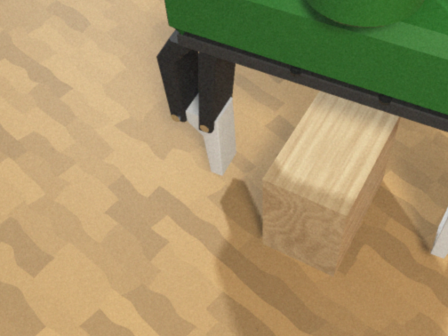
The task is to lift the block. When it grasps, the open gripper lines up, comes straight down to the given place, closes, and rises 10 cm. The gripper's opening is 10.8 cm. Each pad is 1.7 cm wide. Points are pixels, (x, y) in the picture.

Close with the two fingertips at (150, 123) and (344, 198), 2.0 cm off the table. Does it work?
No.
